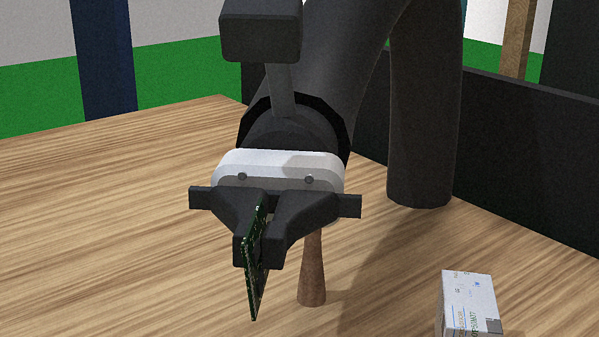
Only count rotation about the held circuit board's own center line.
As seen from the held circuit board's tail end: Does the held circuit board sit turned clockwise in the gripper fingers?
Yes

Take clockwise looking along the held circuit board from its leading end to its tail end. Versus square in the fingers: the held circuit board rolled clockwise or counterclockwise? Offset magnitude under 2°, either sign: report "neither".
Counterclockwise

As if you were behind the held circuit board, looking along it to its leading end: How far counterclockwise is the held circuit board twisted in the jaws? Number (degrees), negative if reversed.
-7
